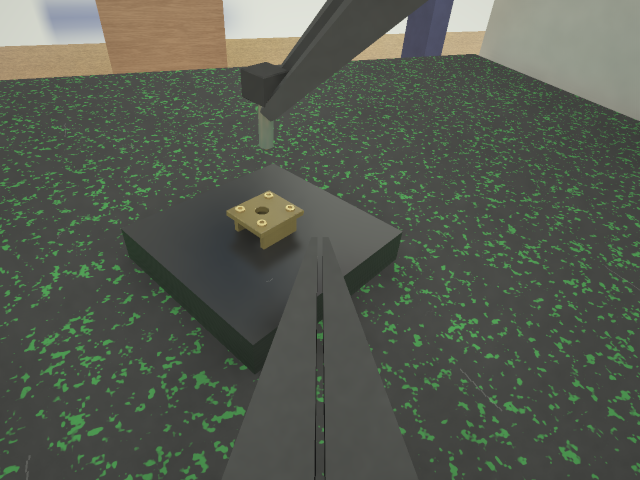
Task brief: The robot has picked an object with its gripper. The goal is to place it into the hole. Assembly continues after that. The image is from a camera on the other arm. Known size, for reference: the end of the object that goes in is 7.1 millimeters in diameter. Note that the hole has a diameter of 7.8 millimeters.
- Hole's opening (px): (262,210)
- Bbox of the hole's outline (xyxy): [254, 206, 269, 214]
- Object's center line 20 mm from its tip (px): (265,108)
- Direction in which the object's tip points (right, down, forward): [-0.07, 0.76, 0.65]
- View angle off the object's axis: 61.8 deg
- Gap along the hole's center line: 39.2 mm
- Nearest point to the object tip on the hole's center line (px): (260,145)
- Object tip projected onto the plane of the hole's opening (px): (267,212)
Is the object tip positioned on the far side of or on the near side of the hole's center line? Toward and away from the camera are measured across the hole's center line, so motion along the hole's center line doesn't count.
Near side
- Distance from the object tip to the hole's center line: 4.1 mm
